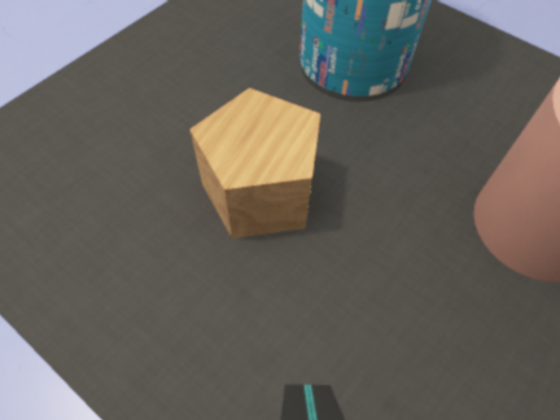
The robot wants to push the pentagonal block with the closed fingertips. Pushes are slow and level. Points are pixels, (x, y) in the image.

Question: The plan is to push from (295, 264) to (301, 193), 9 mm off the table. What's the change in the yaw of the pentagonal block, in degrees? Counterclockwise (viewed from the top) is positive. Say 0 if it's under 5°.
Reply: 26
